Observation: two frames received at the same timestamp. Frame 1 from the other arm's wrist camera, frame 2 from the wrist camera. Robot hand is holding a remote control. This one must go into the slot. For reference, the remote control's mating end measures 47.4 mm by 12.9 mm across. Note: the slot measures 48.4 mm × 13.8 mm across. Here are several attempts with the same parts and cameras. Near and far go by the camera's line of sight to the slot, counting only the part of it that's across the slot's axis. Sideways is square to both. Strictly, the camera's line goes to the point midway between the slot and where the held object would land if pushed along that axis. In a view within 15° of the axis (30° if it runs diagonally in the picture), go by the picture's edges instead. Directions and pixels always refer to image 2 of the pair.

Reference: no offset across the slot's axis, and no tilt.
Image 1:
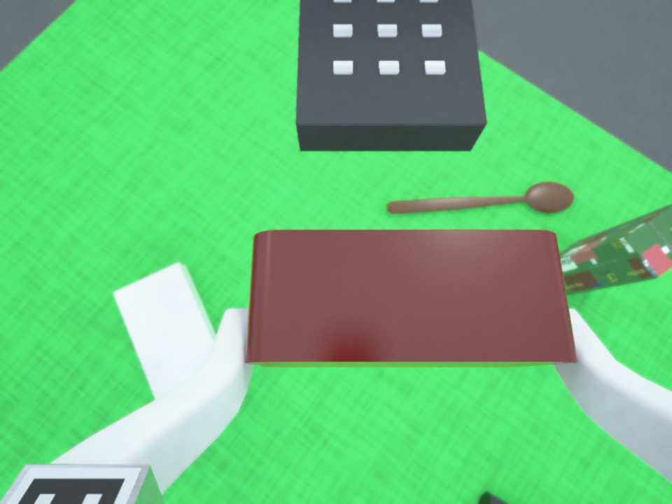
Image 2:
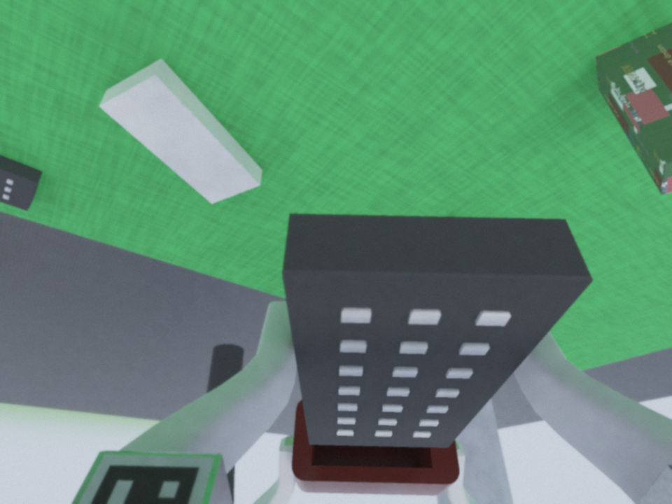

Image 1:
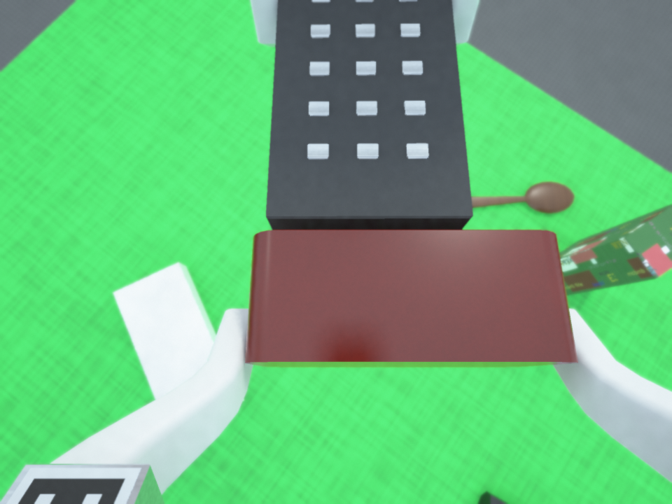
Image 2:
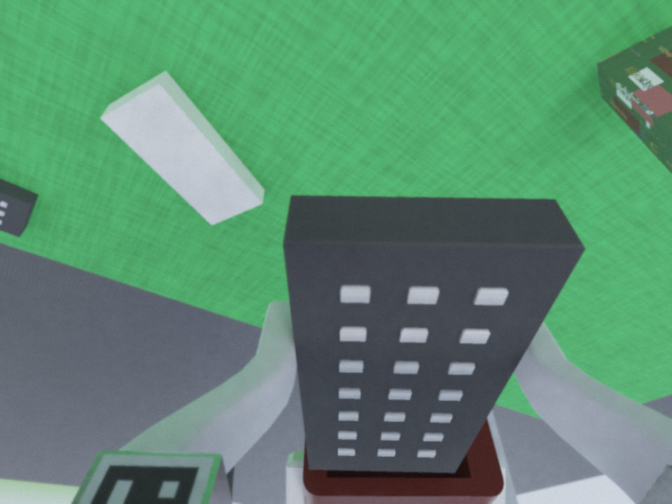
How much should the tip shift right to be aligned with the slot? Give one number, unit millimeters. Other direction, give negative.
6
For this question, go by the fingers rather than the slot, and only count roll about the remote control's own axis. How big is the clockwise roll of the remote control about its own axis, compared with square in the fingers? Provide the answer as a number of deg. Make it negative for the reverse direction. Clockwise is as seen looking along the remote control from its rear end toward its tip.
0
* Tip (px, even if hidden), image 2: [380, 451]
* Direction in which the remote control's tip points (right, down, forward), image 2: [0.00, 0.72, 0.69]

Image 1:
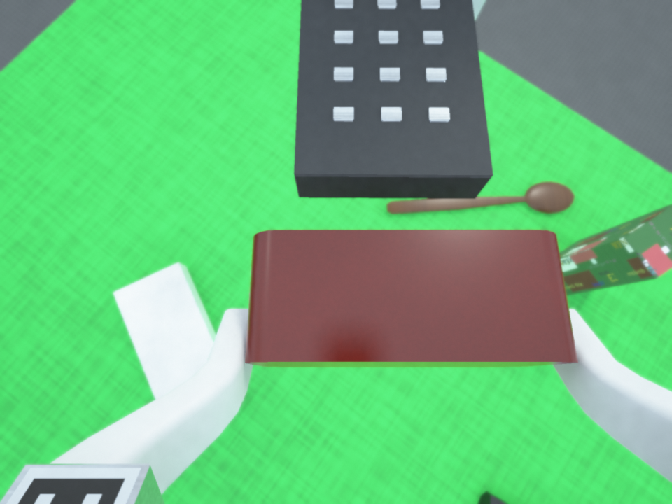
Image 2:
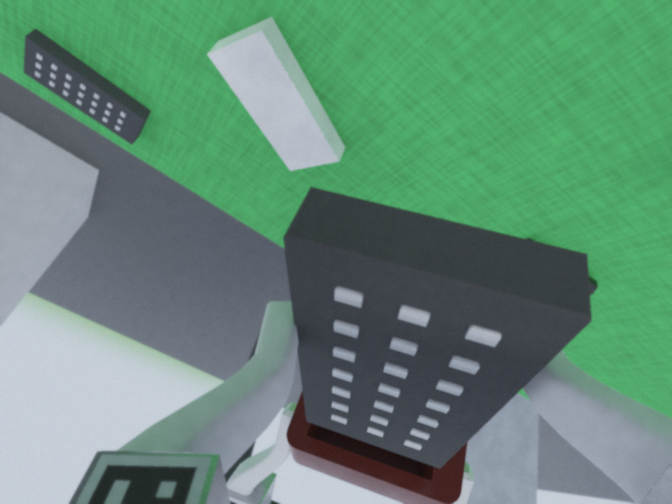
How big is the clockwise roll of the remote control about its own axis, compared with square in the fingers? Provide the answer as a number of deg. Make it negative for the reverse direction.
17
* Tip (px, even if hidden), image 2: [375, 426]
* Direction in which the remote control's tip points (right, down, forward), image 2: [-0.02, 0.62, 0.78]

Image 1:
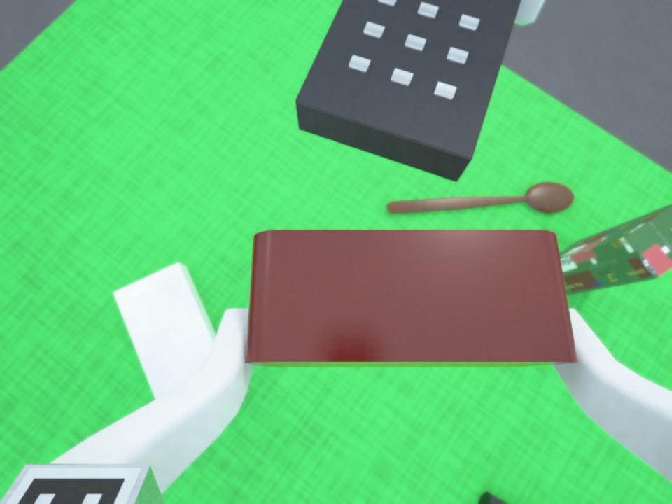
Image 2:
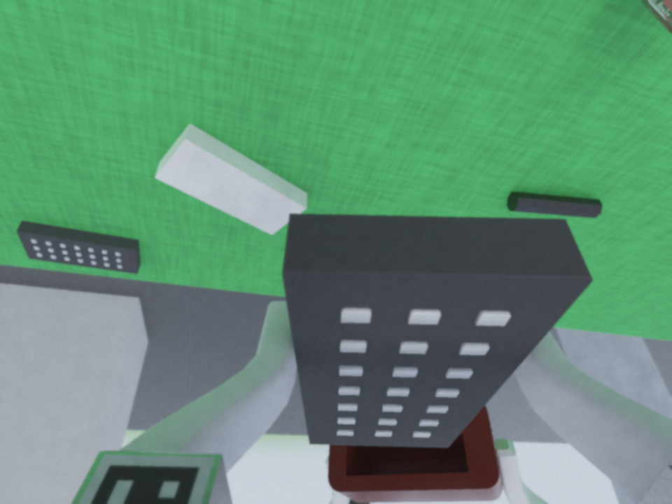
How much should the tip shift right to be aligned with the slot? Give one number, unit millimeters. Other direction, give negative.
2
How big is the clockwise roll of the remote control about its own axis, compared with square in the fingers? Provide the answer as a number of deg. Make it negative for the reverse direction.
0
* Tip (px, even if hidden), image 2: [377, 426]
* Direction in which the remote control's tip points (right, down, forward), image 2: [-0.01, 0.63, 0.78]
